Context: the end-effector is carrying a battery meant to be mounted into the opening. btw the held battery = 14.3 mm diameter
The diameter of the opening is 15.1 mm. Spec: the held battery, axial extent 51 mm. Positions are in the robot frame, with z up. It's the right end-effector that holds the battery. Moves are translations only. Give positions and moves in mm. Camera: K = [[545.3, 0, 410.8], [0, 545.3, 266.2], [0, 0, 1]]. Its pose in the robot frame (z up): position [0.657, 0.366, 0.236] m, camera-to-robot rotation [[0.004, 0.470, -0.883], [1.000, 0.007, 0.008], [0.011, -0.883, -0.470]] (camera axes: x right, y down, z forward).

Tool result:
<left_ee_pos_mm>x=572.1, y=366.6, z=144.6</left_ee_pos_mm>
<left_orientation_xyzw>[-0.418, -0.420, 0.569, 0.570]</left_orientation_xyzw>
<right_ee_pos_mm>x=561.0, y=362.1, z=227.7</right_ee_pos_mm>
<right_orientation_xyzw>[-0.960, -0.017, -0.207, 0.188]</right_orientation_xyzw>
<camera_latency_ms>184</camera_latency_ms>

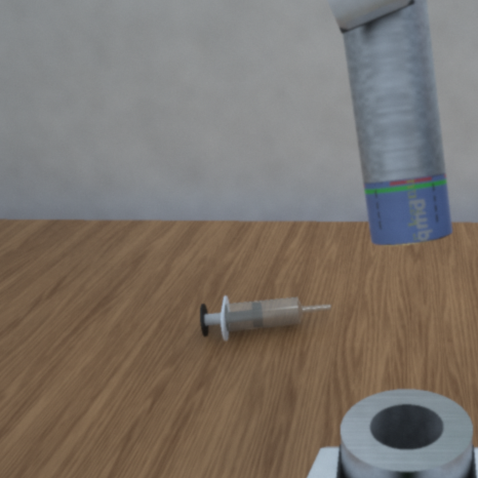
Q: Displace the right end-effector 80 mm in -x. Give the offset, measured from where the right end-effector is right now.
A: x=-80.0, y=0.0, z=0.0
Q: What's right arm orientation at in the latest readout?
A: [-0.960, -0.017, -0.207, 0.188]
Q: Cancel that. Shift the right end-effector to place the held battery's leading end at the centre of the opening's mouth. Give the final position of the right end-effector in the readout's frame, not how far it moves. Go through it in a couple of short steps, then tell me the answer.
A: Now at x=561.0, y=362.1, z=227.7
Move by x=4.1, y=-0.7, z=-40.0
x: 561.0 + 4.1 = 565.1
y: 362.1 - 0.7 = 361.4
z: 227.7 - 40.0 = 187.7
Answer: x=565.1, y=361.4, z=187.7
